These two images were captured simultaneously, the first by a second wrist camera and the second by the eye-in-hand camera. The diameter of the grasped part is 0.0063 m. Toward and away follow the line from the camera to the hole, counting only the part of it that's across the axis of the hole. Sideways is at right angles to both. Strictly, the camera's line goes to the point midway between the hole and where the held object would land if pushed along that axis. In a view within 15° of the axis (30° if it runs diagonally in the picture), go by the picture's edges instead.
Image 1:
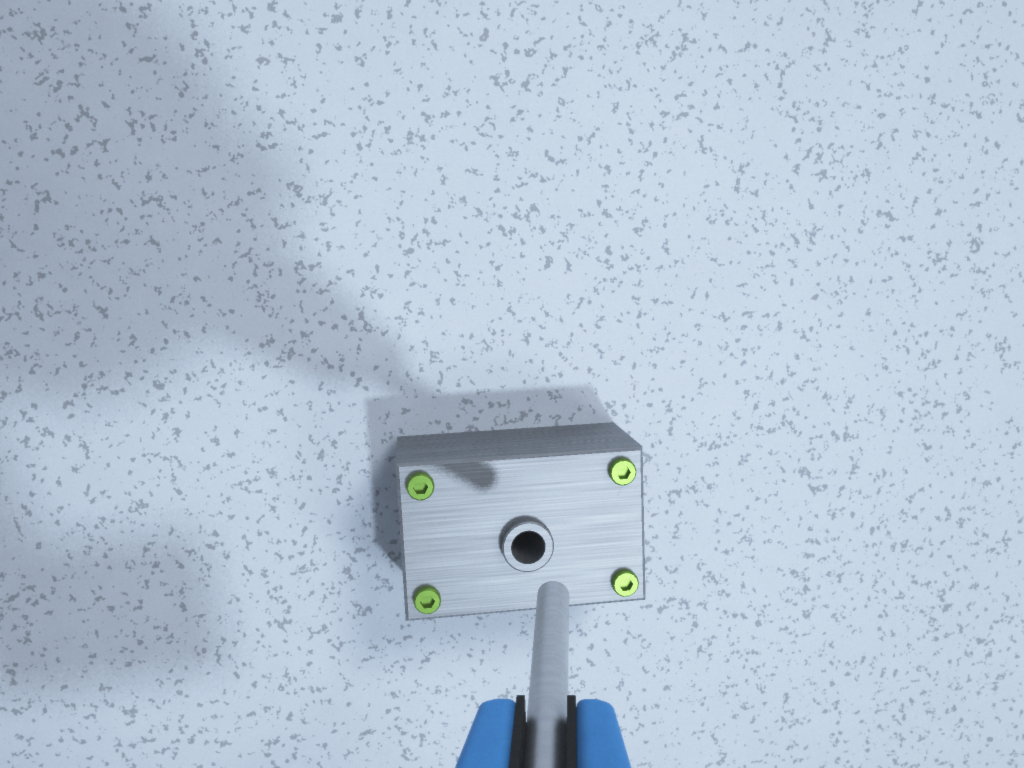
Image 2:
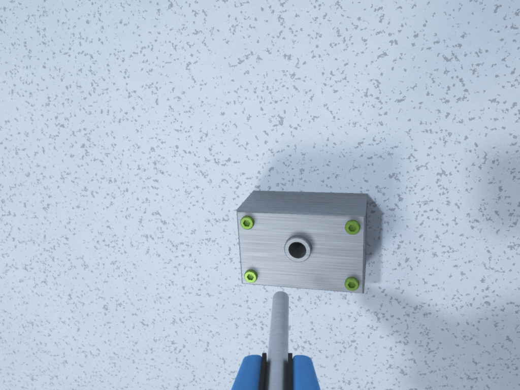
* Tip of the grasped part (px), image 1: x=553, y=595
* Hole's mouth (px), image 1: x=528, y=547
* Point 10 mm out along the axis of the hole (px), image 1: x=534, y=562
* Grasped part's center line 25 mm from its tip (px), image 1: x=549, y=665
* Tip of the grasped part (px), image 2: x=280, y=298
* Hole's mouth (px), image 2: x=297, y=250
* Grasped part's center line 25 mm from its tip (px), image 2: x=279, y=333
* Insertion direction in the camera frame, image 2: [0.25, -0.31, 0.92]
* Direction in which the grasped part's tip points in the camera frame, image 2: [0.07, -0.23, 0.97]
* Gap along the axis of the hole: 3.7 cm
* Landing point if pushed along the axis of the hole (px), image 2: x=297, y=256
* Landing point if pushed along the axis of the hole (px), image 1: x=527, y=535
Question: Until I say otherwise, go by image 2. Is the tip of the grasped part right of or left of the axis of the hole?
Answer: Right
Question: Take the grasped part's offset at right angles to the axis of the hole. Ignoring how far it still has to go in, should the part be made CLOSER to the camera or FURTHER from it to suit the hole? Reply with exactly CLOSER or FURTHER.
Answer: CLOSER
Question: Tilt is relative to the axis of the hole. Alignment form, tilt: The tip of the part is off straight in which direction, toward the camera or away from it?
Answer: The tip is off straight by 8° away from the camera.
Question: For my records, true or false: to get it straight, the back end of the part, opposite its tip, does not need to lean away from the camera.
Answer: False
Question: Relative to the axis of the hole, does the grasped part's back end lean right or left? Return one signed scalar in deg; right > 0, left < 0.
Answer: 8
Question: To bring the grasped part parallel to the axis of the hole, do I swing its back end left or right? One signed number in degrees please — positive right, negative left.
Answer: -8
